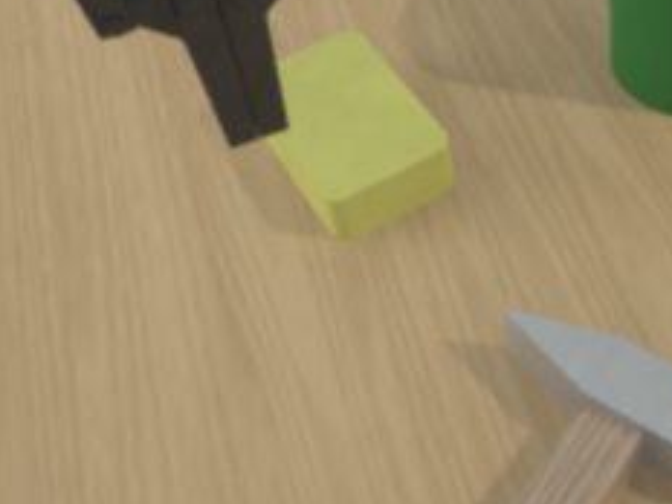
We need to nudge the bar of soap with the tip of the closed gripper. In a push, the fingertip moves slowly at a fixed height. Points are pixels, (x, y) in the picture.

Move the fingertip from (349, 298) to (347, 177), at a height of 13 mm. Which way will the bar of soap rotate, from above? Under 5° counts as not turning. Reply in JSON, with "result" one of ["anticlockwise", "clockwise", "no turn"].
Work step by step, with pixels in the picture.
In the picture, it goes mostly up.
The center of mass is at (348, 130).
The push's line passes through the center of mass.
Pushing up, through the center of mass, slides it with almost no turn.
Answer: {"result": "no turn"}
